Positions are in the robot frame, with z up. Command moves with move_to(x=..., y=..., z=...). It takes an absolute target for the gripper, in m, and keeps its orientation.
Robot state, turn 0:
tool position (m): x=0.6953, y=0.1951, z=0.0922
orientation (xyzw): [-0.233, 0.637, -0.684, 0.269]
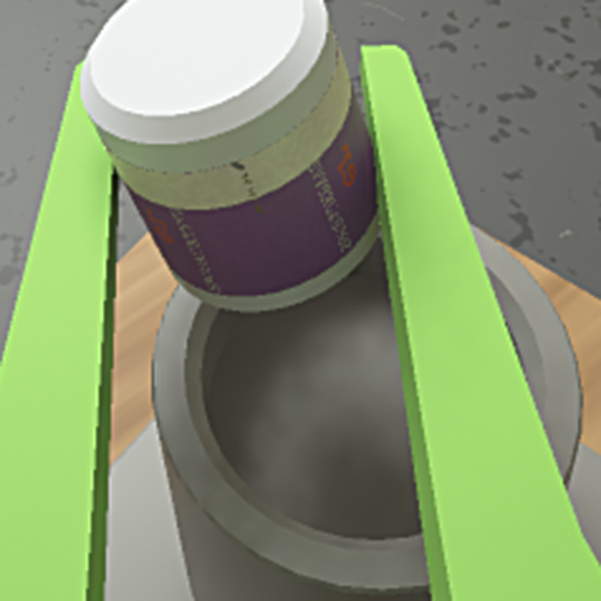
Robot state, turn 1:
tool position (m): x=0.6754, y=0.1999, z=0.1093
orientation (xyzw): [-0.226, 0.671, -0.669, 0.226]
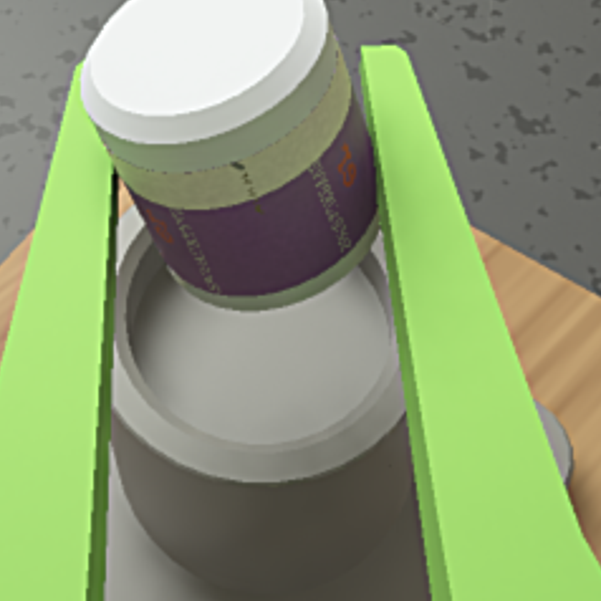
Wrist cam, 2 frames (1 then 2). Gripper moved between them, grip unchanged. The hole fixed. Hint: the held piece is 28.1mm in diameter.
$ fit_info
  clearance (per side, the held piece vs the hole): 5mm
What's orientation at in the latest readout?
[-0.226, 0.671, -0.669, 0.226]
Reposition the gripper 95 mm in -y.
move_to(x=0.6754, y=0.1049, z=0.1093)
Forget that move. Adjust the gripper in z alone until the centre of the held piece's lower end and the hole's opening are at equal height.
move_to(x=0.6754, y=0.1999, z=0.0804)
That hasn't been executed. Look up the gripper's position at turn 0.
x=0.6953, y=0.1951, z=0.0922
